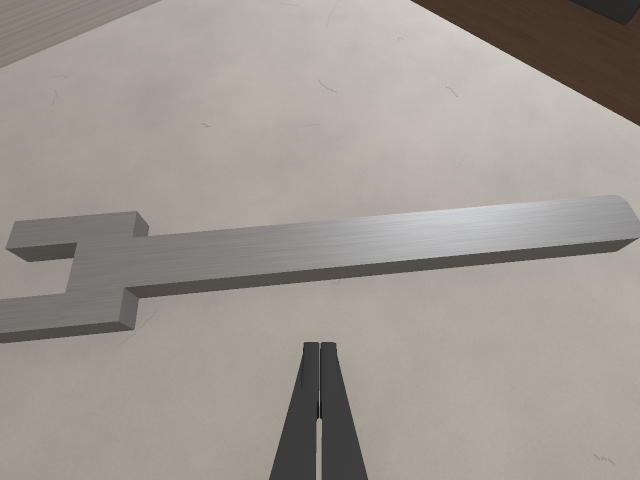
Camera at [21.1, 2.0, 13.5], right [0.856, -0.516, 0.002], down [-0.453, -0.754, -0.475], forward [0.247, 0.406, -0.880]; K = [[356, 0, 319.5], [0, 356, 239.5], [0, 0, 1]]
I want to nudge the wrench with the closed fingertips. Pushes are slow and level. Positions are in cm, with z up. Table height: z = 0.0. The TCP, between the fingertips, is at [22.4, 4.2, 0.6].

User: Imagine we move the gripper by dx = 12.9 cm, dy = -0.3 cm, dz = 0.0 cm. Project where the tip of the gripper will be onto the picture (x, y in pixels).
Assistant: [574, 201]

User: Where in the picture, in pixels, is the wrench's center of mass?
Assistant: [301, 252]

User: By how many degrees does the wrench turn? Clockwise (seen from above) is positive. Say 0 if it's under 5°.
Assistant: -8

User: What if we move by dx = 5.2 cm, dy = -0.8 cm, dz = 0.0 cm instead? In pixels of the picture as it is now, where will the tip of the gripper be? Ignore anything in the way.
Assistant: [447, 296]

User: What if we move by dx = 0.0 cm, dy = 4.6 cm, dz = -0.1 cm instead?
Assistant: [261, 250]

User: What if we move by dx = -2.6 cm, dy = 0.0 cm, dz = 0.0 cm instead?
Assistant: [252, 391]
